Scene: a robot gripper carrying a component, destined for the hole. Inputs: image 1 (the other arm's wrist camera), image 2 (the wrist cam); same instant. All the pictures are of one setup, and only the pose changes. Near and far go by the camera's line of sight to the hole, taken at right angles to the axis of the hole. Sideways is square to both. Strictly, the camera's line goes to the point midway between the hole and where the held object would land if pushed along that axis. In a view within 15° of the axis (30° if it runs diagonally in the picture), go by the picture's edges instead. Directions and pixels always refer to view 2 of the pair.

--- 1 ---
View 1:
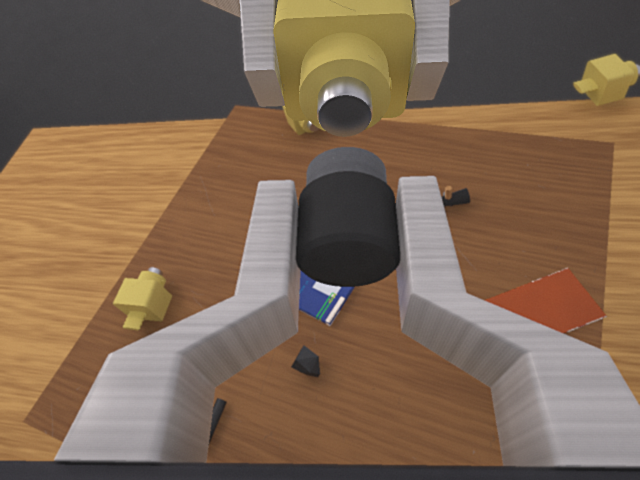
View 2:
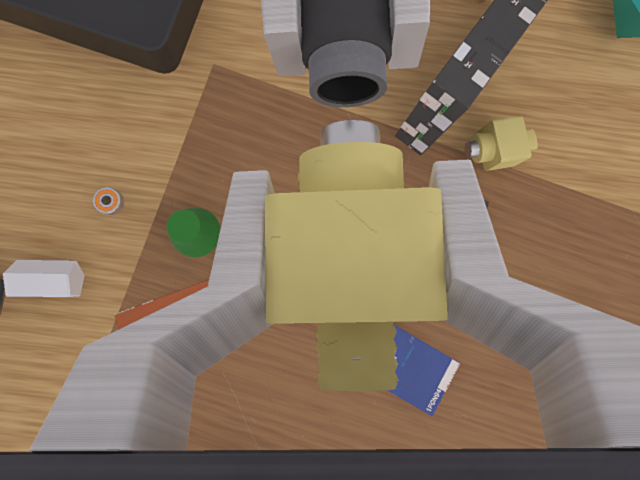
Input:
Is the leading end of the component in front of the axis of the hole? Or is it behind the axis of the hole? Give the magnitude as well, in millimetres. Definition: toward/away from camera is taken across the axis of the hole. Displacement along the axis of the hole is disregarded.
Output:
In front, 6.4 mm
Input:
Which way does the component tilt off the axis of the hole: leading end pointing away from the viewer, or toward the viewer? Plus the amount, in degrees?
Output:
Toward, 1 degree

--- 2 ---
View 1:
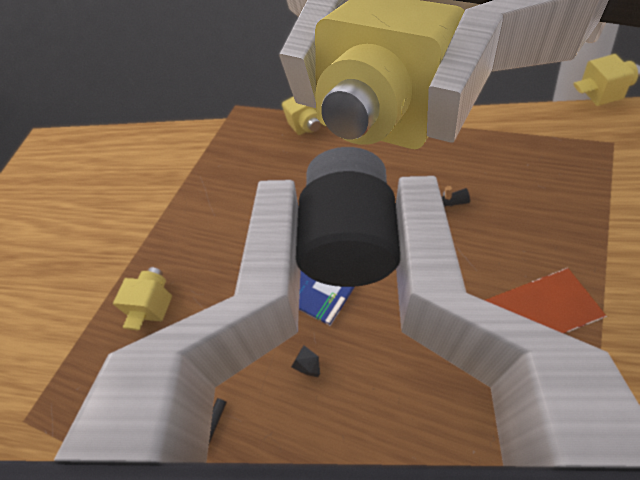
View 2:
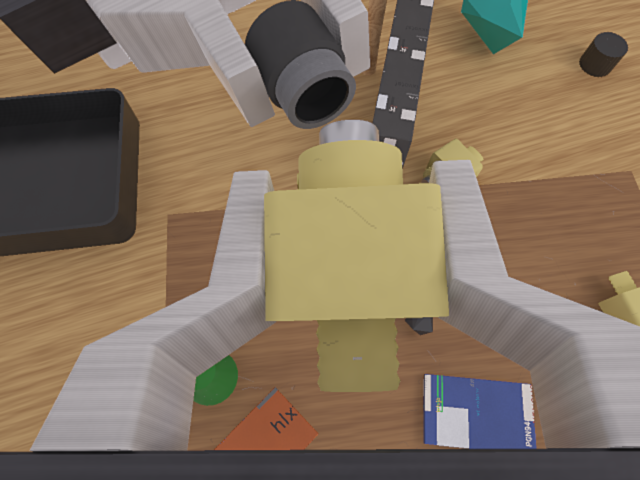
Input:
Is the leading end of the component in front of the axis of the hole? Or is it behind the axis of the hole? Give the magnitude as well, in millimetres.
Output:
In front, 4.9 mm
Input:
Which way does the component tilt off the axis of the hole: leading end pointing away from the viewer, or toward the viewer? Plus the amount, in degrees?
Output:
Toward, 7 degrees

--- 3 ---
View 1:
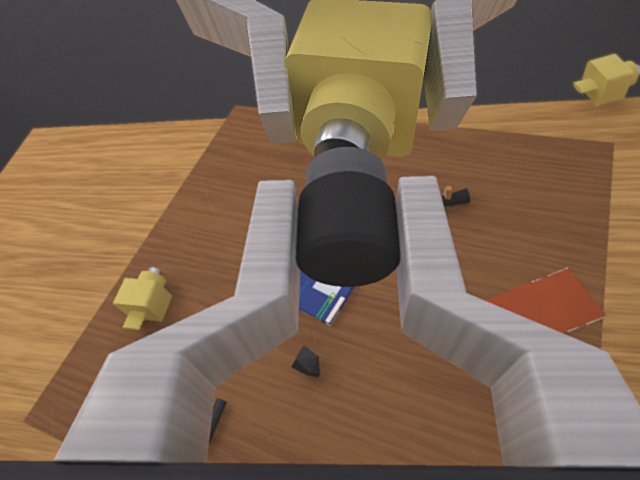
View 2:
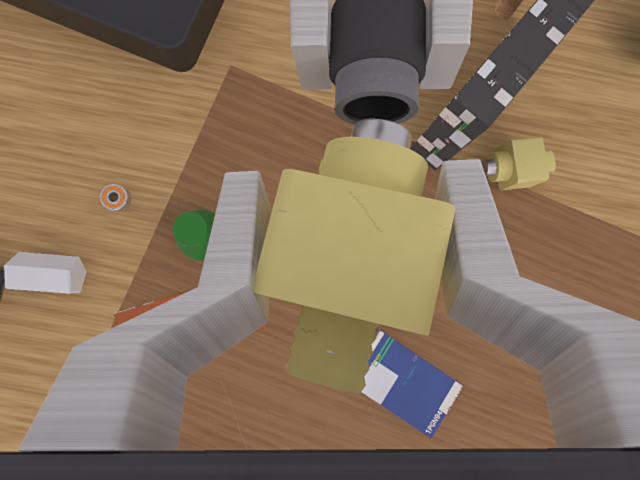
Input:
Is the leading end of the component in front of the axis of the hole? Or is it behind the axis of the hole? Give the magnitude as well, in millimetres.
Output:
In front, 0.4 mm

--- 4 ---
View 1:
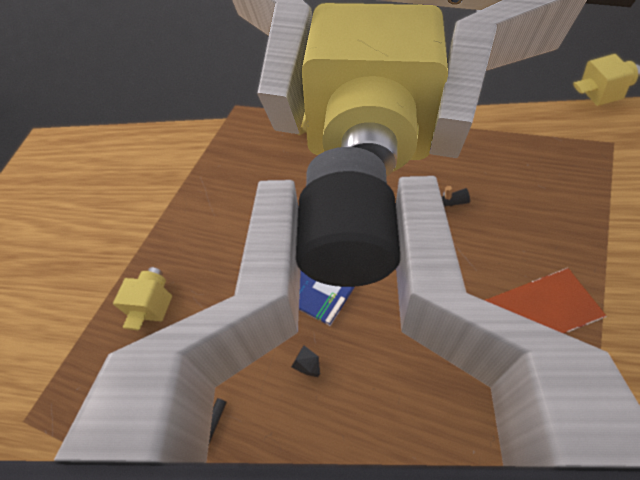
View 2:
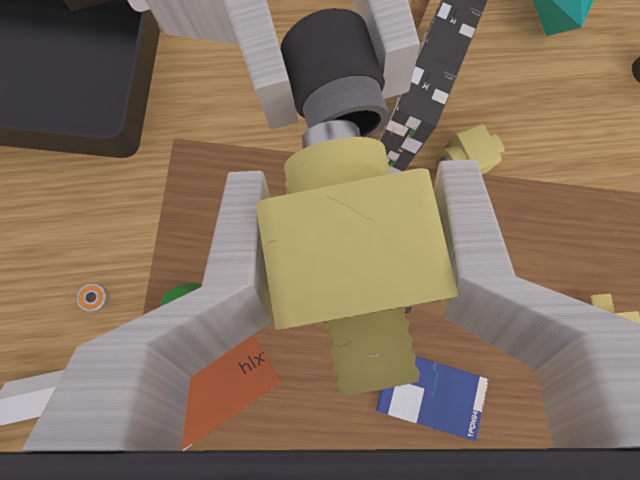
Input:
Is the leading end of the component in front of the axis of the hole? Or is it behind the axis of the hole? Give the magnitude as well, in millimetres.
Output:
In front, 3.1 mm
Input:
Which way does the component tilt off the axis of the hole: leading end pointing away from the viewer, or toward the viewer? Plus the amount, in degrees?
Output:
Toward, 1 degree

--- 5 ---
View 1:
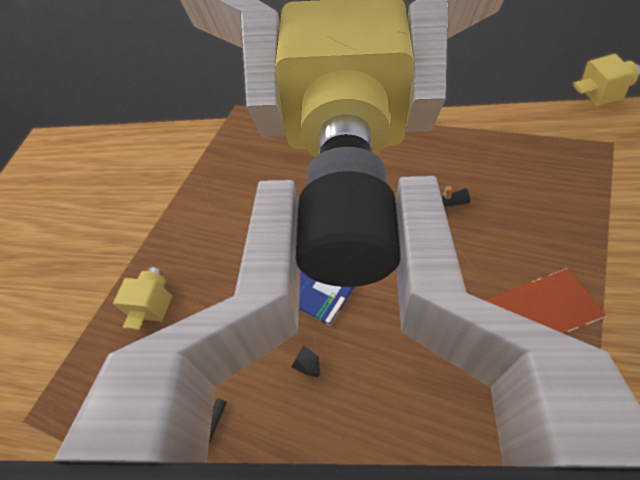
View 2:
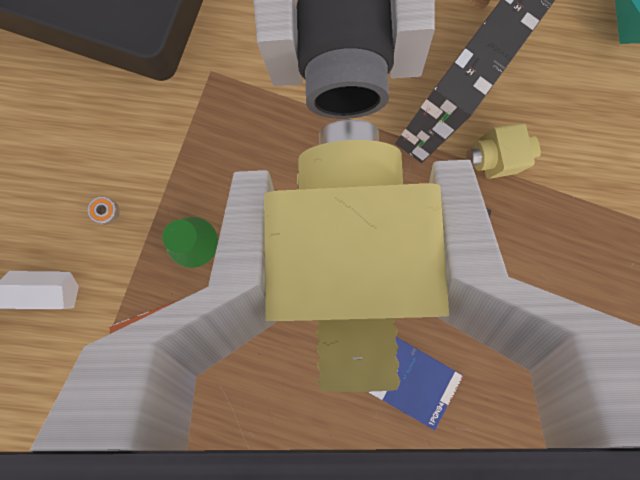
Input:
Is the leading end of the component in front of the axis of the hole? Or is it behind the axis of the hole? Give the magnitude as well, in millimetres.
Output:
0.0 mm
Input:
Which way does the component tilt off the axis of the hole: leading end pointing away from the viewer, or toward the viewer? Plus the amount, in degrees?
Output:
0 degrees
